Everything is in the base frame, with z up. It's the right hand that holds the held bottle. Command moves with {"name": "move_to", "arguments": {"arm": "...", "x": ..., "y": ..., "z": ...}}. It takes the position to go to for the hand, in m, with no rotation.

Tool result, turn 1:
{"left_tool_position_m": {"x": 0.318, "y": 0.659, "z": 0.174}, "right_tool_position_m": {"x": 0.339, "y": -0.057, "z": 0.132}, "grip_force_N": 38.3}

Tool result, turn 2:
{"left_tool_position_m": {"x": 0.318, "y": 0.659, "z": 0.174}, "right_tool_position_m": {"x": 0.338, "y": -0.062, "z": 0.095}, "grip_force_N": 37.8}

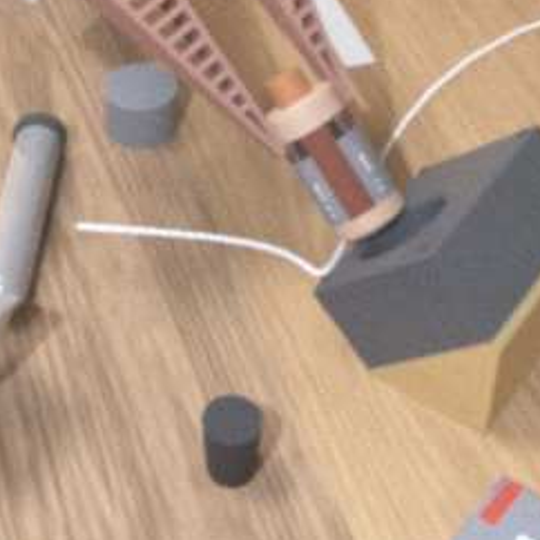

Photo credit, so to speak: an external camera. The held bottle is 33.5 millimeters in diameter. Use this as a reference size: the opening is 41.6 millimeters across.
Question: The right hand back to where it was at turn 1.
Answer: {"name": "move_to", "arguments": {"arm": "right", "x": 0.339, "y": -0.057, "z": 0.132}}
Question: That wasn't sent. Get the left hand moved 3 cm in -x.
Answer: {"name": "move_to", "arguments": {"arm": "left", "x": 0.288, "y": 0.659, "z": 0.174}}
